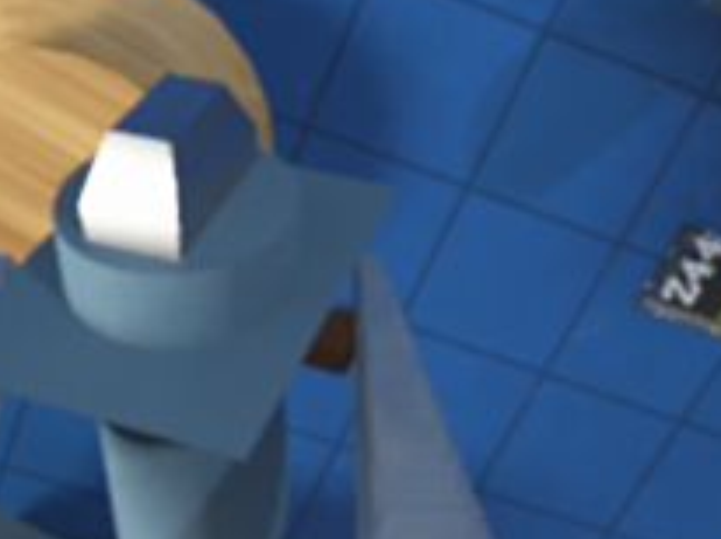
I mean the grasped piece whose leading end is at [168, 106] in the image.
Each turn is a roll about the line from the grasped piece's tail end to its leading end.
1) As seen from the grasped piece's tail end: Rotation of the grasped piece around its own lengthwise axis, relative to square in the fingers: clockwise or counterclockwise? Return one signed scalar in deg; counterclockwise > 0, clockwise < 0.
20.2
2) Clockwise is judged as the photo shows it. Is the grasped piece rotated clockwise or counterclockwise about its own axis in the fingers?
Clockwise
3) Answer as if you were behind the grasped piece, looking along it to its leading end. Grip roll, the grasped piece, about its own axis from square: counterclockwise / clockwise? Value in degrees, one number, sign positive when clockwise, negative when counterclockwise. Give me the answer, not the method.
-20.2
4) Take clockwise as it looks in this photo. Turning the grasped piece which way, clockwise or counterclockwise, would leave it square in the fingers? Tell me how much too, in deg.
Counterclockwise, 20.2°
